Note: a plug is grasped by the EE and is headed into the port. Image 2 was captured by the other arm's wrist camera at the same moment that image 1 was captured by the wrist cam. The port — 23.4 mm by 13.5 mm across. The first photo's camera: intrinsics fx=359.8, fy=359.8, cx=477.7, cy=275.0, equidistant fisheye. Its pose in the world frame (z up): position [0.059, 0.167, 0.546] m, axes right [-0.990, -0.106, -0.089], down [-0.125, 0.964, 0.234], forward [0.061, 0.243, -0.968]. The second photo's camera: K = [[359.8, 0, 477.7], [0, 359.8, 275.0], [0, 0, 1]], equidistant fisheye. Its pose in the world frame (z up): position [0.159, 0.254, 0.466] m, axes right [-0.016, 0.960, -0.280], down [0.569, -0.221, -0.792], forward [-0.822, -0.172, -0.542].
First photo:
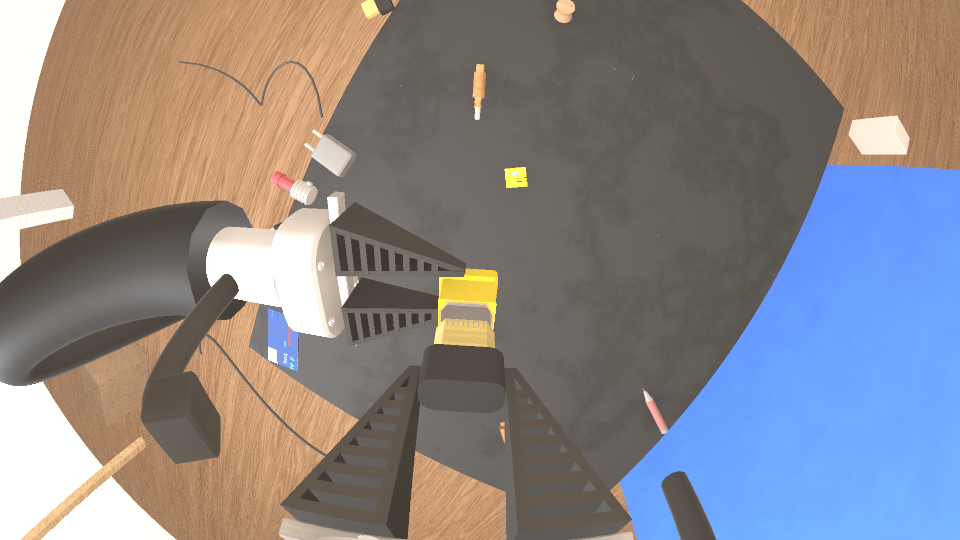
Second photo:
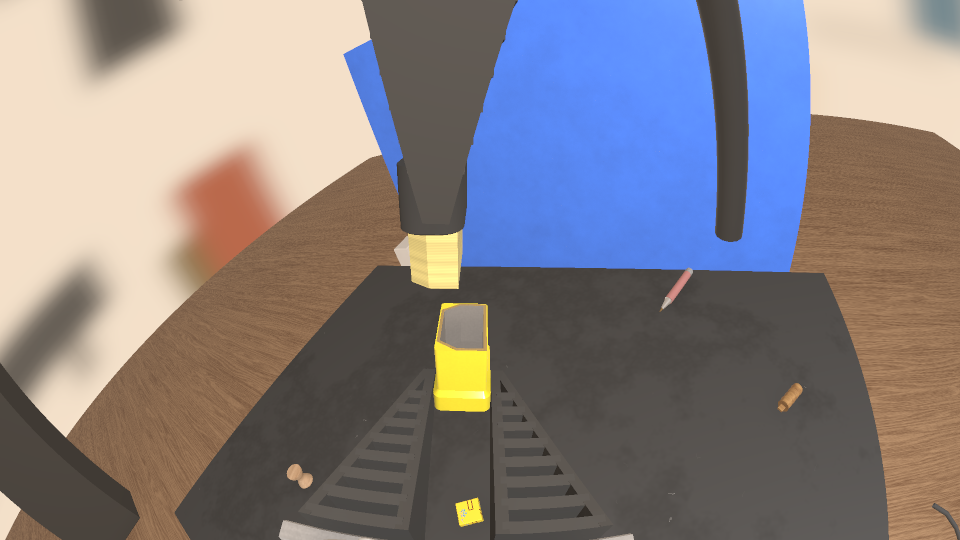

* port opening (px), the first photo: (466, 315)
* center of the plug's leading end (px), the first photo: (465, 332)
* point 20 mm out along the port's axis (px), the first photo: (464, 344)
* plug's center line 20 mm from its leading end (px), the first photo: (463, 368)
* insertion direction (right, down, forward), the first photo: [0.01, -0.52, 0.86]
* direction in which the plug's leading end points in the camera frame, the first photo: [0.01, -0.52, 0.86]
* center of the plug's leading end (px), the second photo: (438, 269)
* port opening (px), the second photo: (462, 325)
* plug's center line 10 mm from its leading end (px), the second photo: (437, 238)
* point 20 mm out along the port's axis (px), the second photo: (462, 271)
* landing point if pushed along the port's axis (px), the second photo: (440, 324)
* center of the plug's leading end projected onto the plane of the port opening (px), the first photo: (467, 302)
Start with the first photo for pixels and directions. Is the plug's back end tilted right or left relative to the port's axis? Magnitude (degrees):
0.0 deg
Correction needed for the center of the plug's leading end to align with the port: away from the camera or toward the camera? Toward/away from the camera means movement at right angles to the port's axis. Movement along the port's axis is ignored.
away
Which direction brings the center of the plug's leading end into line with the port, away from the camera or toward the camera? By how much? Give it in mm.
7 mm away
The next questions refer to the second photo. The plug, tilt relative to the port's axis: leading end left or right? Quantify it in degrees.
0.1 deg right
